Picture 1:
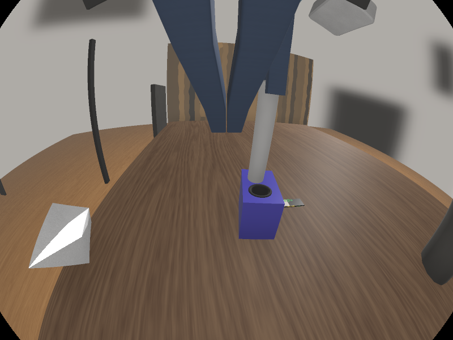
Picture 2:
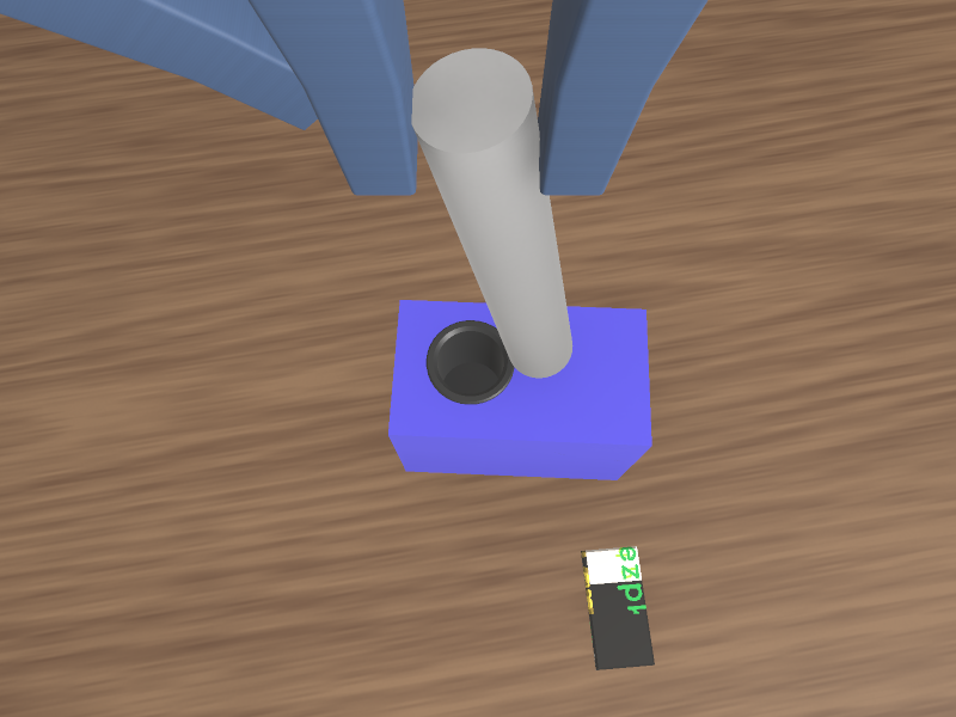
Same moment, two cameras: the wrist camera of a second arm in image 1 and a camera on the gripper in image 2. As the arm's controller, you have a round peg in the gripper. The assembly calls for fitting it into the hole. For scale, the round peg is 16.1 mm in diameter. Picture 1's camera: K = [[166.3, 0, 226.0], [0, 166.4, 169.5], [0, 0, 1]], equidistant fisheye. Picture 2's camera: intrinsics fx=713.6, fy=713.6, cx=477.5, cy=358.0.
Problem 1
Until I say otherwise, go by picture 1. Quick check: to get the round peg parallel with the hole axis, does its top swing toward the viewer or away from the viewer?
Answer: away

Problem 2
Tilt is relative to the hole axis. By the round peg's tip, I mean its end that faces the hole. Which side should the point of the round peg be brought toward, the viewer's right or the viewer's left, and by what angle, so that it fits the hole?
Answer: The viewer's right, 2.8°

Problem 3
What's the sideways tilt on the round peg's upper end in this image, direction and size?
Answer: Right, 2.8°

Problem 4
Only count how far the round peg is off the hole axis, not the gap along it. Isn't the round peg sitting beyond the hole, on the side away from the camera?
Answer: Yes

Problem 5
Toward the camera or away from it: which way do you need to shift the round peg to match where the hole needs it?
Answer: Toward
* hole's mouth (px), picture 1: [260, 189]
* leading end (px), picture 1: [255, 178]
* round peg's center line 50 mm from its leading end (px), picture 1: [263, 131]
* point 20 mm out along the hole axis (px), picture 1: [263, 170]
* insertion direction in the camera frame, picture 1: [-0.03, 0.90, 0.44]
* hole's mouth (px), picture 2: [470, 360]
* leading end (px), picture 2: [539, 347]
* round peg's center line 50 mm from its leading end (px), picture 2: [513, 253]
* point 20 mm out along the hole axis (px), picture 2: [469, 330]
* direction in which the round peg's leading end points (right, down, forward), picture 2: [0.18, 0.33, 0.93]
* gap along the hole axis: 2.8 mm
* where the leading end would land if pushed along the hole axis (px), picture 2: [539, 351]
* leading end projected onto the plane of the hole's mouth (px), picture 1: [255, 180]

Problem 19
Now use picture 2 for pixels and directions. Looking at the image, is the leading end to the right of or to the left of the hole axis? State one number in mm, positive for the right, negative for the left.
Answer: 16.8

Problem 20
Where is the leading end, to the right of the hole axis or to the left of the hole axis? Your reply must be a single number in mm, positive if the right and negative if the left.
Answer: 16.8
